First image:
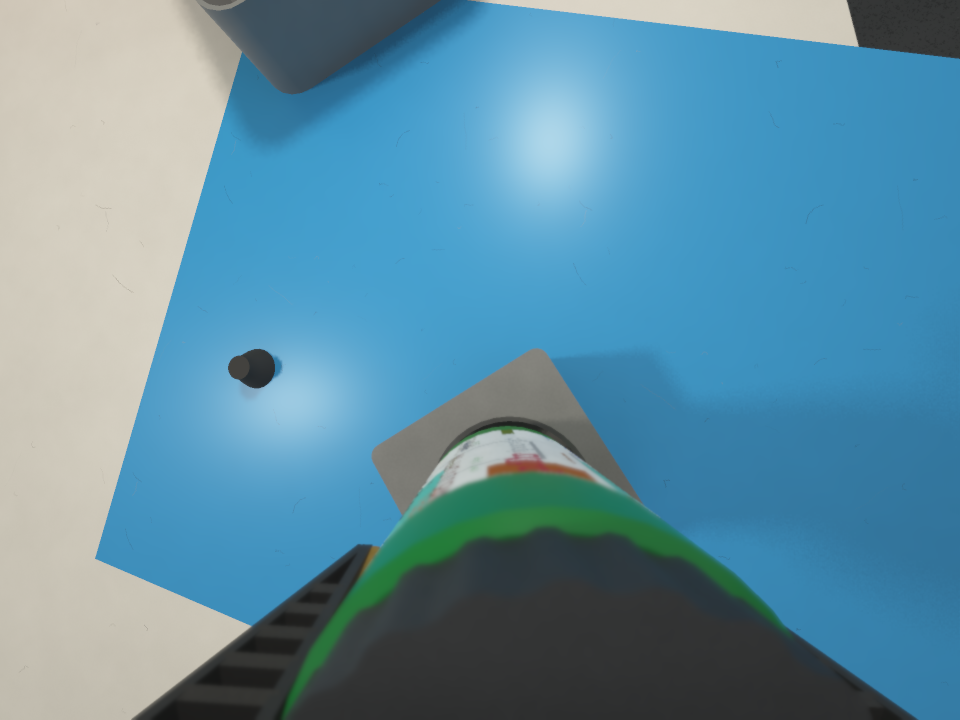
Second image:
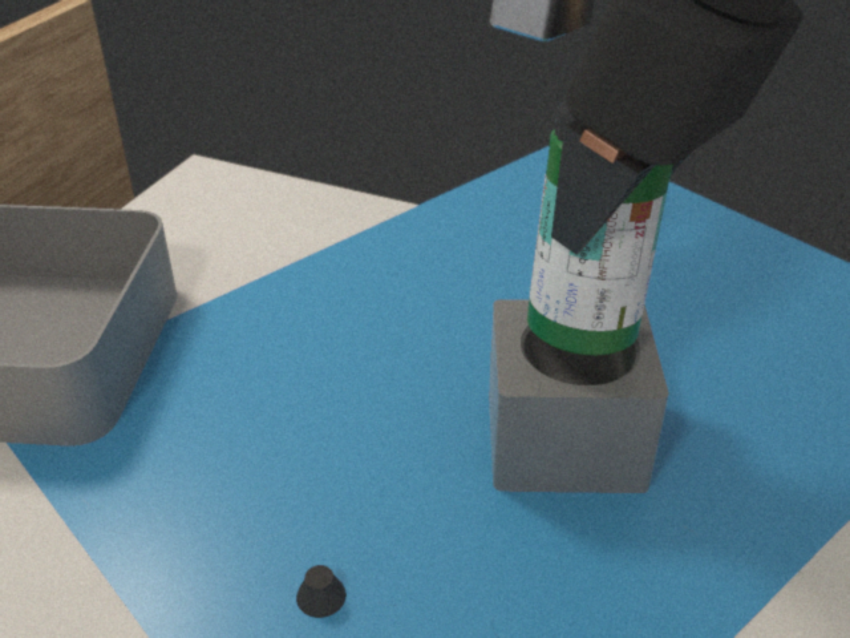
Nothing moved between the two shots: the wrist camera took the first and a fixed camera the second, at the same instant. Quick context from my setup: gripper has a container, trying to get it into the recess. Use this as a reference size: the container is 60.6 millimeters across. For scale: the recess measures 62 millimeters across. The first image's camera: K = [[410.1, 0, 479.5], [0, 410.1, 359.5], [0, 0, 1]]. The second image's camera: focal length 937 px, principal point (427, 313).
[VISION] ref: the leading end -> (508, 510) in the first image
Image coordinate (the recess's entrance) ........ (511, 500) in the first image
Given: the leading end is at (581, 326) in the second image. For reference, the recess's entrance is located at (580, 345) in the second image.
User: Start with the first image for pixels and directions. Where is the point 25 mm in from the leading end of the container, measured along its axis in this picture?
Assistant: (512, 534)
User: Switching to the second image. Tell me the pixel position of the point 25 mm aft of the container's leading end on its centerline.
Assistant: (588, 286)
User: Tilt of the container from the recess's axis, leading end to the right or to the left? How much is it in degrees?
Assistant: 2° left
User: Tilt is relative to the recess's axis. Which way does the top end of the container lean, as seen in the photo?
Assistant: Right
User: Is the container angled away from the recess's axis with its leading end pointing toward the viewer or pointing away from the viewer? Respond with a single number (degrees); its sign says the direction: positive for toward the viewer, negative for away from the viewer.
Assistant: 8
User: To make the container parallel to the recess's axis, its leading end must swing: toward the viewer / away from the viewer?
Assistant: away
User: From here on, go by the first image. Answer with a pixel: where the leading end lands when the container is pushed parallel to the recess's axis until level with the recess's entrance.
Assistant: (511, 500)
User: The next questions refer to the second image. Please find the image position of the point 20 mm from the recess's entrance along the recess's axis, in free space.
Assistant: (583, 317)
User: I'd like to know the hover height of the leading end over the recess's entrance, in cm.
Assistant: 1.32
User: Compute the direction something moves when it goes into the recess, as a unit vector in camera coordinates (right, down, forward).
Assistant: [0.00, 0.79, 0.61]
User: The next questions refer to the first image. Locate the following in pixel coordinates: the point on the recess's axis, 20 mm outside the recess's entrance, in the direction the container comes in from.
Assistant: (506, 516)
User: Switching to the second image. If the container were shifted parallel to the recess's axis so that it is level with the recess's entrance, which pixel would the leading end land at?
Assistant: (579, 345)
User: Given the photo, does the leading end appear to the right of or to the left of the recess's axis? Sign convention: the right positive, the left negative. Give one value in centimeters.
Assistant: -0.03
